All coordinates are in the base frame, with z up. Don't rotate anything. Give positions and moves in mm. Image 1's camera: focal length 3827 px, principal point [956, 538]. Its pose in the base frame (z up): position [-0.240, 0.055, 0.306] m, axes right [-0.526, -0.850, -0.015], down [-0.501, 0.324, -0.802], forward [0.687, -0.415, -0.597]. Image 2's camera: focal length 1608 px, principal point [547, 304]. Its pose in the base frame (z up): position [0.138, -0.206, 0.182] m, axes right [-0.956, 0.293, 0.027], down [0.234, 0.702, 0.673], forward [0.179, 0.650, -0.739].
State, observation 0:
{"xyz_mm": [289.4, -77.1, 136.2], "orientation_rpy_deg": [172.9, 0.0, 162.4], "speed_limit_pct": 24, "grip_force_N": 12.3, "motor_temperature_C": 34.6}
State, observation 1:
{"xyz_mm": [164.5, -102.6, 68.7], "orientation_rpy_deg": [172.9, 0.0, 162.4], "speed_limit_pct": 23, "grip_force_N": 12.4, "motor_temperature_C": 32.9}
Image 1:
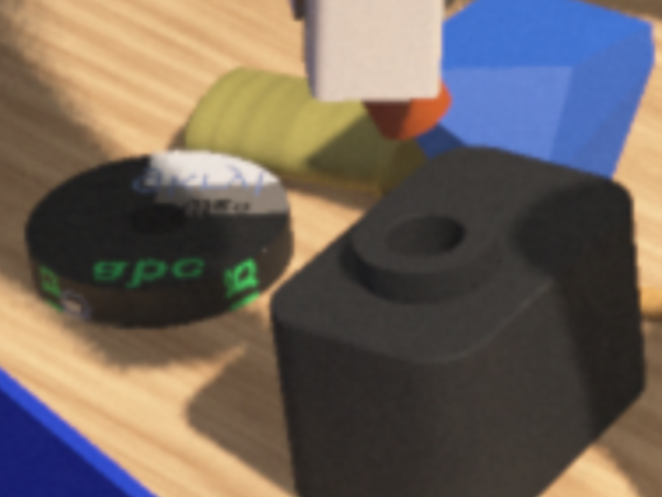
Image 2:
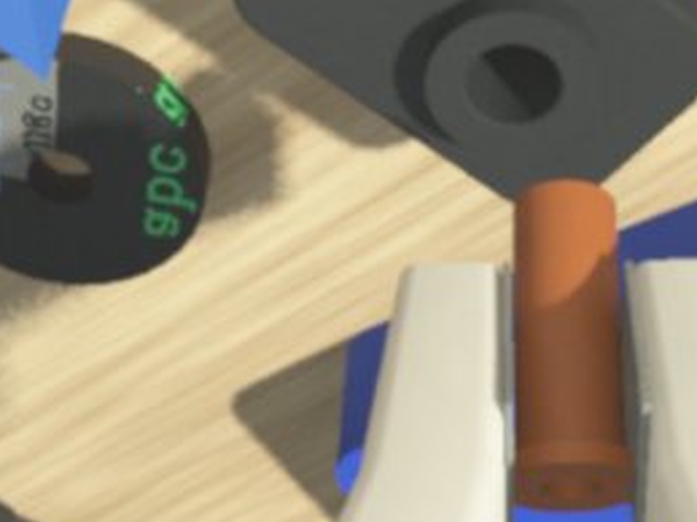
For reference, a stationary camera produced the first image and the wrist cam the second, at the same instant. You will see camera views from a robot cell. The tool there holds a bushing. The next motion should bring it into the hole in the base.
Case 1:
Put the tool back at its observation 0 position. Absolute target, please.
[289.4, -77.1, 136.2]

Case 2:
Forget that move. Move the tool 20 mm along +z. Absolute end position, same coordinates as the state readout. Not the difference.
[164.5, -102.6, 88.7]

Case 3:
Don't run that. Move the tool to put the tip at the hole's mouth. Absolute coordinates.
[169.2, -103.9, 47.5]
